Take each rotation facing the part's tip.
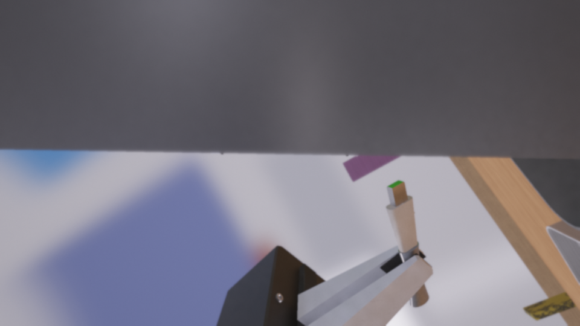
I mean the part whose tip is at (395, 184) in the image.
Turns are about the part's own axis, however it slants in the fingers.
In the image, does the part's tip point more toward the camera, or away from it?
Toward

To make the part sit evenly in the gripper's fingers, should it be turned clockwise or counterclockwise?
Clockwise
